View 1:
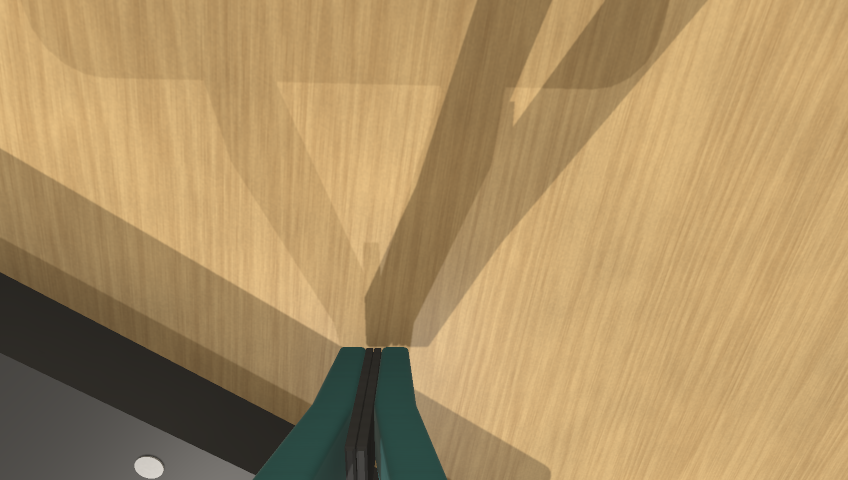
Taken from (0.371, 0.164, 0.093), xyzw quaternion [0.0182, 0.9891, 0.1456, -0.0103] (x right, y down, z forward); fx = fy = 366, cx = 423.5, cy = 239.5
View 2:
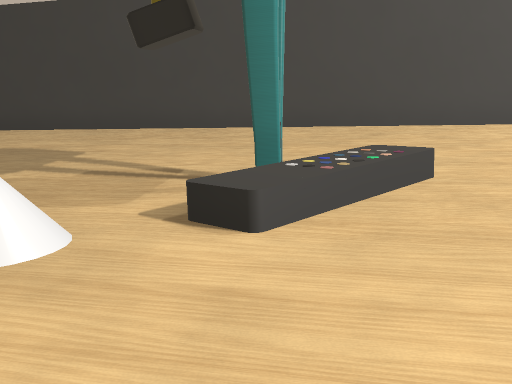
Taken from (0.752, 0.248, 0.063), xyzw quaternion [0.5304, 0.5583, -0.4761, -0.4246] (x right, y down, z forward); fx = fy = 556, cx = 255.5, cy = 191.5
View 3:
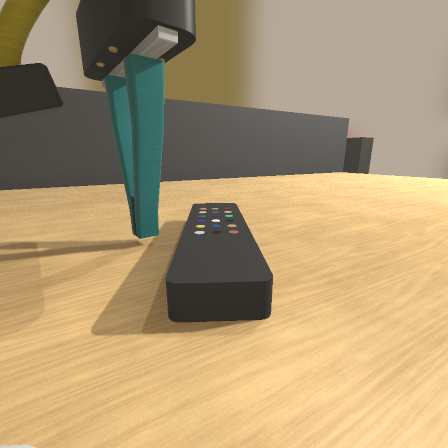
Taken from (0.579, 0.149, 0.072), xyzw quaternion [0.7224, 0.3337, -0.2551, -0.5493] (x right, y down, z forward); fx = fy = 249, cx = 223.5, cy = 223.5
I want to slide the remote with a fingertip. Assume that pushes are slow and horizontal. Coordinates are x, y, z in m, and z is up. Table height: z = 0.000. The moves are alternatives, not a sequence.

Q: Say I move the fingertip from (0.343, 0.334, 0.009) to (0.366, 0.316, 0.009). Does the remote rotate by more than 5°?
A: No.

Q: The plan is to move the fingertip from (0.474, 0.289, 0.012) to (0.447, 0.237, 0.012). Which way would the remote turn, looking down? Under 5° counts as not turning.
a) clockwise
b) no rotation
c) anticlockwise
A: a

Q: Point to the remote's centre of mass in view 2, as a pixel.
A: (329, 178)

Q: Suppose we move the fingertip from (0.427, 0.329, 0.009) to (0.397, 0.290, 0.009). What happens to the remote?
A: It slides, and turns counterclockwise by about 20° (seen from above).

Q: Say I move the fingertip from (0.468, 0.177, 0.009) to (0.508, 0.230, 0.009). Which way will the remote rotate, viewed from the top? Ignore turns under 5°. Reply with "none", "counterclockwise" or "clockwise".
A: counterclockwise

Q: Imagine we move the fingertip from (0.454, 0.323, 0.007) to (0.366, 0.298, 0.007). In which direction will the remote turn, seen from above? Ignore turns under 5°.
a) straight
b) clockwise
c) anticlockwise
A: c

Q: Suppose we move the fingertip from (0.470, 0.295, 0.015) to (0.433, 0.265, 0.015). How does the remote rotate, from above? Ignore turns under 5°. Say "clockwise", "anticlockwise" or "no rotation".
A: no rotation

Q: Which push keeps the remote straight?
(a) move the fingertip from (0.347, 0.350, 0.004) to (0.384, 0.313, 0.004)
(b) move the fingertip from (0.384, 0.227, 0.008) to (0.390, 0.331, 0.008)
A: (a)
